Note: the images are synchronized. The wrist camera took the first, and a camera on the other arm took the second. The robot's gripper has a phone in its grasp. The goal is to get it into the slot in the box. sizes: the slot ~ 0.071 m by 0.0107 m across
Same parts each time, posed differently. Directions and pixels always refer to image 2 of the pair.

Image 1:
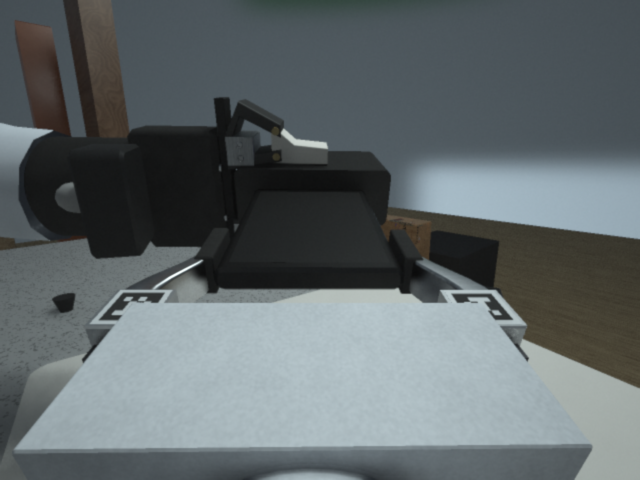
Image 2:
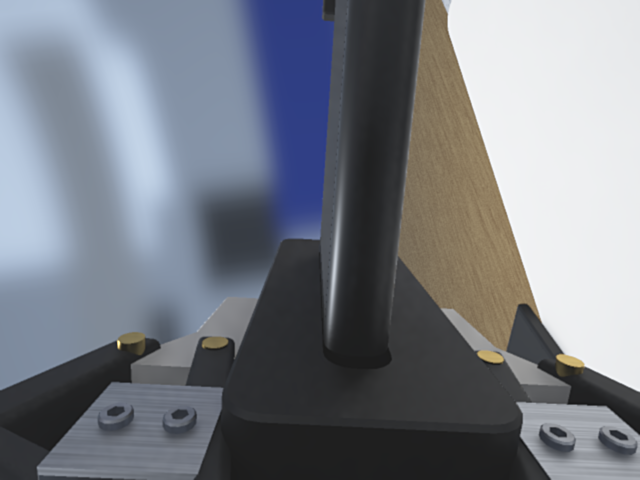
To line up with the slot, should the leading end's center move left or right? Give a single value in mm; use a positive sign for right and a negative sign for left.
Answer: 0.4
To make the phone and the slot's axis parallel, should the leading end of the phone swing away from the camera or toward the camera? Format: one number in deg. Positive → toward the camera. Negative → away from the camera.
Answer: 0
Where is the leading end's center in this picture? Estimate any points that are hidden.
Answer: (341, 286)
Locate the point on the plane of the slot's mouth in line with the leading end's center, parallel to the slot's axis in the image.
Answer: (341, 287)

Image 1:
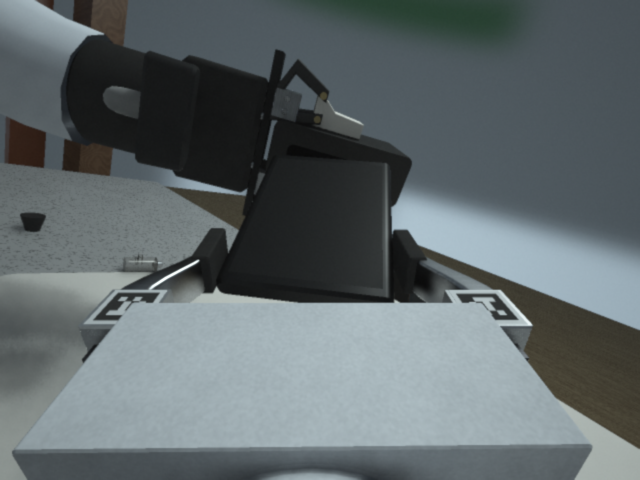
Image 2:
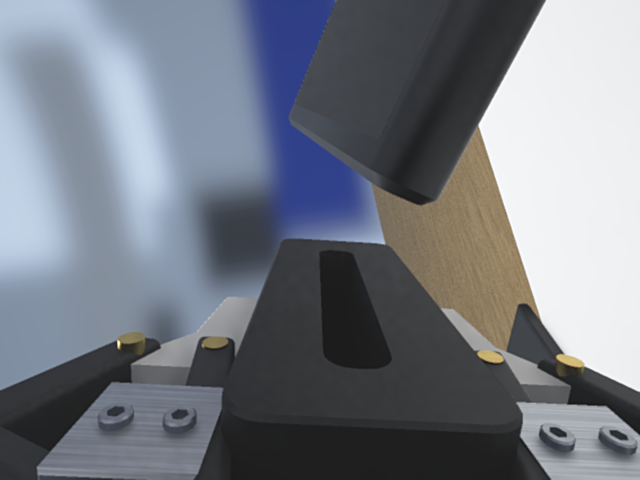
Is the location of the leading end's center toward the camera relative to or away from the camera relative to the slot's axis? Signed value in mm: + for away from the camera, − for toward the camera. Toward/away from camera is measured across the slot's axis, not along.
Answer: -8.6
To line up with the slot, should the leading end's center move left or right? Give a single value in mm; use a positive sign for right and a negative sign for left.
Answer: 4.3
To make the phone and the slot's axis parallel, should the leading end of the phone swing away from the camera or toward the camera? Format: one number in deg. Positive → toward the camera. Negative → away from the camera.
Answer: 3
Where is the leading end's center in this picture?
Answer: (332, 150)
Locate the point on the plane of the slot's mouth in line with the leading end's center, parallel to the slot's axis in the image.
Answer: (322, 298)
